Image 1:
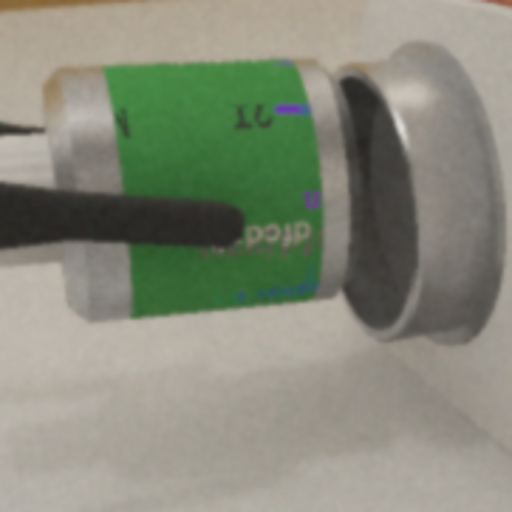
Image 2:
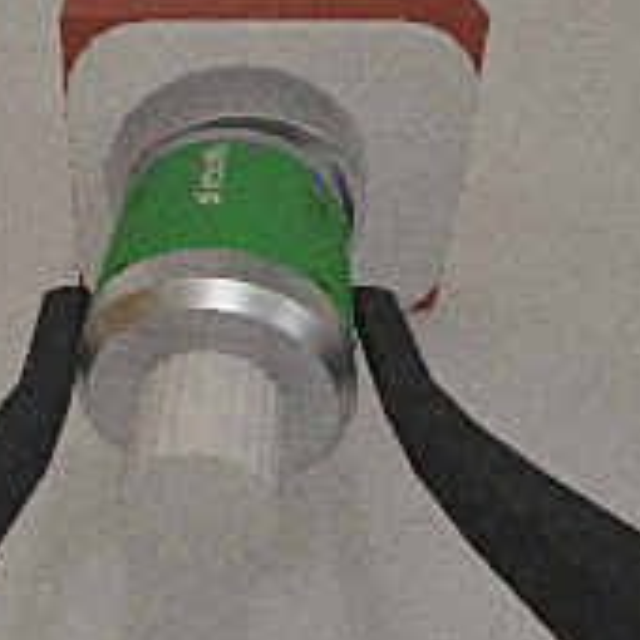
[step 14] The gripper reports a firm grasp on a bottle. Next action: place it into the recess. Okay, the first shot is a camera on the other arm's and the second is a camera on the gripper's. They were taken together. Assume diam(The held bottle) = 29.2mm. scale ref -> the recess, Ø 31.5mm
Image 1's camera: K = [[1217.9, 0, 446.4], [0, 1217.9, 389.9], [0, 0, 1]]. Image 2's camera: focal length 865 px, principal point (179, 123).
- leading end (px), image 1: (334, 179)
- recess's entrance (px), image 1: (361, 206)
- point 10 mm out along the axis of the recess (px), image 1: (284, 216)
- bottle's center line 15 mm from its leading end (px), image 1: (212, 188)
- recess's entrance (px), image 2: (239, 222)
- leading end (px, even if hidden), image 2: (234, 215)
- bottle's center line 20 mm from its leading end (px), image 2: (221, 317)
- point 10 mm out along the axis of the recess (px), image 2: (244, 269)
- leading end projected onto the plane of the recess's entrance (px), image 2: (232, 202)
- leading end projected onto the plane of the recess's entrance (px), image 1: (357, 177)
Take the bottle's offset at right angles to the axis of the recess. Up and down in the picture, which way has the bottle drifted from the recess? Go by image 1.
Up
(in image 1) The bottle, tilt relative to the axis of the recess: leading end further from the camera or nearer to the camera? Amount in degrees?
7° nearer
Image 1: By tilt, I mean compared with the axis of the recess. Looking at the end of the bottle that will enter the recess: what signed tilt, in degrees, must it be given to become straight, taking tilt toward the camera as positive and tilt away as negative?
-7°
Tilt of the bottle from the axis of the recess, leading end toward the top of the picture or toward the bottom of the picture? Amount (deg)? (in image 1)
3° down
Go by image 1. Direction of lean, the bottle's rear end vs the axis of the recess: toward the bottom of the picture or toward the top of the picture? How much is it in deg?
3° up
